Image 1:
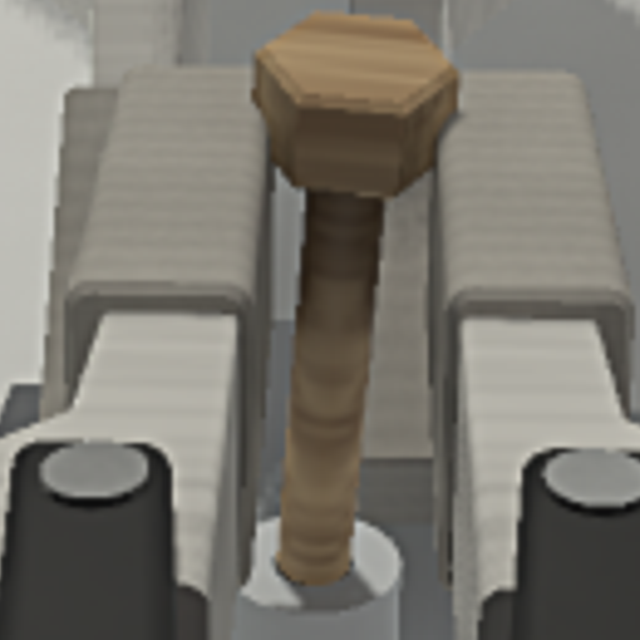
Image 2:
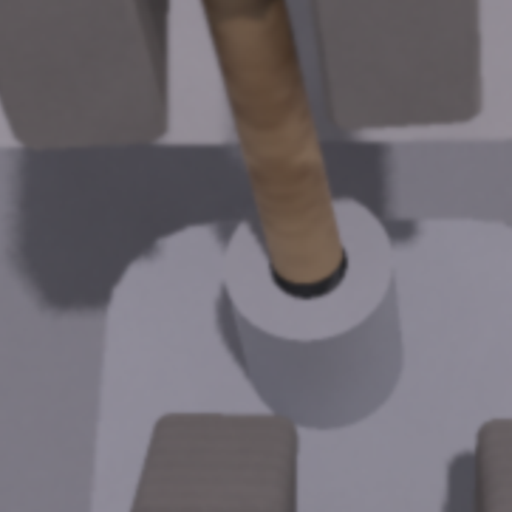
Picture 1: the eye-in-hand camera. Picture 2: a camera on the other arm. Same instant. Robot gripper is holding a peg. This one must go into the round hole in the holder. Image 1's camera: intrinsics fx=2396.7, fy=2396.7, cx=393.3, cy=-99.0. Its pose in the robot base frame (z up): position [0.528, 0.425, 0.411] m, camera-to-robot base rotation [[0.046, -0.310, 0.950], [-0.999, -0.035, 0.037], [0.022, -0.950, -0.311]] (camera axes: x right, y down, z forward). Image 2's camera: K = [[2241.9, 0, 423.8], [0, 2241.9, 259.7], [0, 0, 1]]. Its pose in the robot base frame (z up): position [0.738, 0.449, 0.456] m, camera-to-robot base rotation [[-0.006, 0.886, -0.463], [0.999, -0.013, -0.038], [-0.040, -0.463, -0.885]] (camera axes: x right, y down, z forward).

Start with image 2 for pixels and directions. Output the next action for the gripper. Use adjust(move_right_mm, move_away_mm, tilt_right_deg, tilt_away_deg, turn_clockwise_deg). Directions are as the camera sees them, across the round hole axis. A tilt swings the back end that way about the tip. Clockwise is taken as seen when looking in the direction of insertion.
adjust(0.0, -0.5, 2, -9, 0)
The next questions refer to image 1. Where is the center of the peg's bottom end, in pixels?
(313, 559)
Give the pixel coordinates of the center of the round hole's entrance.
(313, 562)
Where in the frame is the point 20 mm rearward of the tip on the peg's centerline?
(335, 316)
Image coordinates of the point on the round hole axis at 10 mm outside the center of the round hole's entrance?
(315, 430)
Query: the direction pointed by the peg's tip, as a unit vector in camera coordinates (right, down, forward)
[-0.08, 0.89, 0.45]
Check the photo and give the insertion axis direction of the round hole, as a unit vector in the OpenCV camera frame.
[-0.02, 0.95, 0.31]
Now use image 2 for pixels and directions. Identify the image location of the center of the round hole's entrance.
(308, 264)
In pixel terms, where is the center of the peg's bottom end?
(307, 254)
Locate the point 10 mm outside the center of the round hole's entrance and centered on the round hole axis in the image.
(295, 193)
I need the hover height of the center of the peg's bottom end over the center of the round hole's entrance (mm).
1
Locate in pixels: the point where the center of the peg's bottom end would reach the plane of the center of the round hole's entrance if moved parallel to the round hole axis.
(307, 257)
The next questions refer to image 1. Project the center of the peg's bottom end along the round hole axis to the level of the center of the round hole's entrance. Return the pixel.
(313, 566)
